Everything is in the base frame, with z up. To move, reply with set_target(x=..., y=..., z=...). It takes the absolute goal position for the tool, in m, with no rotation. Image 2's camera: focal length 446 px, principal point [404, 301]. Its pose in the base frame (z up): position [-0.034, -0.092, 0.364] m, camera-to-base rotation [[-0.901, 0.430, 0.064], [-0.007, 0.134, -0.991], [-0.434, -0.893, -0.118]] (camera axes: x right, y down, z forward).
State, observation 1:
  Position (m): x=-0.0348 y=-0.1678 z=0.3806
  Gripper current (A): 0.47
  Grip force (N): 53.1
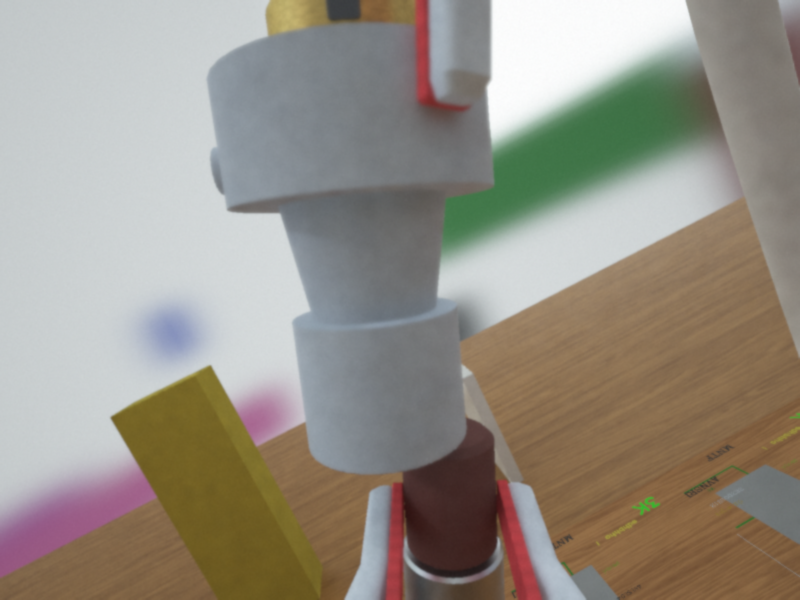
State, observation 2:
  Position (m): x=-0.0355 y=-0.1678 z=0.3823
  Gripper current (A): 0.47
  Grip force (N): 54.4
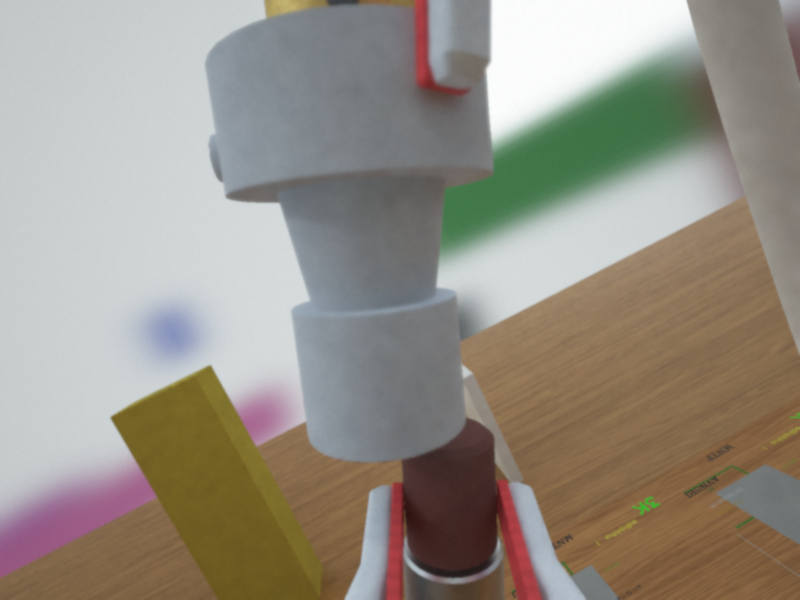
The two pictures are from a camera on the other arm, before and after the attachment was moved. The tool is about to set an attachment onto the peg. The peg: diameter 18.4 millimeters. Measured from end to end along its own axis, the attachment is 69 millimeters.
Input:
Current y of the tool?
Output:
-0.1678
